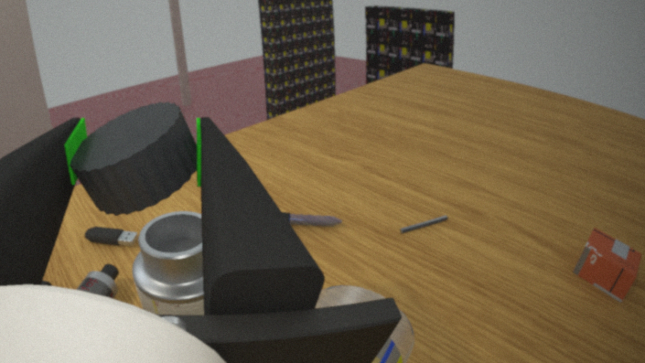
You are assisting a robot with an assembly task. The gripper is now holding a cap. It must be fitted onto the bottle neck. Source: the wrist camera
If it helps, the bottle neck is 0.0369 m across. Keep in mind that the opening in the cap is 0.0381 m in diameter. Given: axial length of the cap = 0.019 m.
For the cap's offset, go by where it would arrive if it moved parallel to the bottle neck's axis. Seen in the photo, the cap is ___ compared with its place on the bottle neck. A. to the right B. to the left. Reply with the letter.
B

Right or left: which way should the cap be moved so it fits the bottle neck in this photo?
right

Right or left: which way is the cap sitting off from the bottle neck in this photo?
left

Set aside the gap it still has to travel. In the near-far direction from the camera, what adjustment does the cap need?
Move it farther from the camera.

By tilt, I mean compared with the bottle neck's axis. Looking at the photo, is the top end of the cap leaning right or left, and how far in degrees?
Left, 16°

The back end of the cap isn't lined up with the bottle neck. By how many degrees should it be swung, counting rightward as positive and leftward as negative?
+16°

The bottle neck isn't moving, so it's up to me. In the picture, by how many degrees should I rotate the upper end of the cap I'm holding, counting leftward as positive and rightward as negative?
-16°
